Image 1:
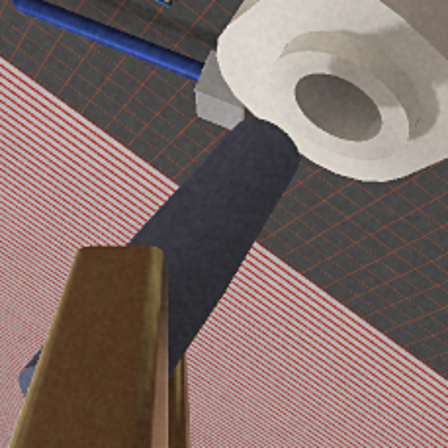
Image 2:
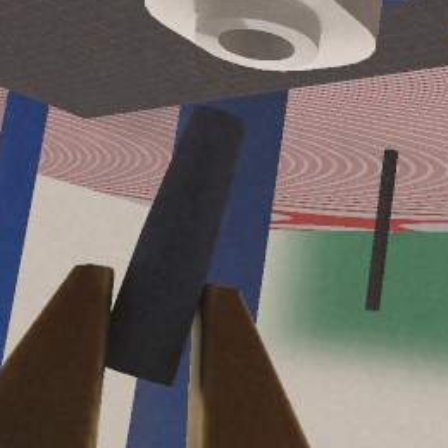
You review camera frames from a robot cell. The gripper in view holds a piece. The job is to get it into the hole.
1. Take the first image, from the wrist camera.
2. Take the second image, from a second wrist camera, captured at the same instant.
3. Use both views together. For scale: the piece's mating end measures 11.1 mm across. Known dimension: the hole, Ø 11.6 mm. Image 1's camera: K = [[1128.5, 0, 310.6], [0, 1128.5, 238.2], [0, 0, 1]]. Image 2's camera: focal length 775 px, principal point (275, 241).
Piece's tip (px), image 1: (266, 148)
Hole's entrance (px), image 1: (337, 108)
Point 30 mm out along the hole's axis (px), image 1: (224, 306)
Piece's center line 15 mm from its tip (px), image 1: (202, 234)
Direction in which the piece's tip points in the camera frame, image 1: [0.43, -0.66, 0.61]
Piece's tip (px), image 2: (220, 118)
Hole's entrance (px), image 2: (256, 45)
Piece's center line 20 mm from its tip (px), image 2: (177, 243)
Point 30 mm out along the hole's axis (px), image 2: (226, 243)
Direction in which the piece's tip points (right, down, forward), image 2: [0.30, -0.94, 0.17]
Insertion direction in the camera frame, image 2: [0.14, -0.98, 0.13]
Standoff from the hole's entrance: 11 mm
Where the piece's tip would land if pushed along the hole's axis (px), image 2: (230, 49)
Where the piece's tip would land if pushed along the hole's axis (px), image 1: (306, 81)
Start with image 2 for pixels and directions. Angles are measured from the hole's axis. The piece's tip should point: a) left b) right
a
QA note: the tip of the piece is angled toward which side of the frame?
Right
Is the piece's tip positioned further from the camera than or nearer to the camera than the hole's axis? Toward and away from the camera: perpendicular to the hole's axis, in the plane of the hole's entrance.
Further
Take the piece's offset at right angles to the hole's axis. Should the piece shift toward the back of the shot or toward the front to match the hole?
Toward the front
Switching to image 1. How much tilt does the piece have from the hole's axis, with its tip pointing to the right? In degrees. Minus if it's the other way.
4
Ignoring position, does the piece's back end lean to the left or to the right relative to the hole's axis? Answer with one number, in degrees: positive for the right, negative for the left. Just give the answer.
-4
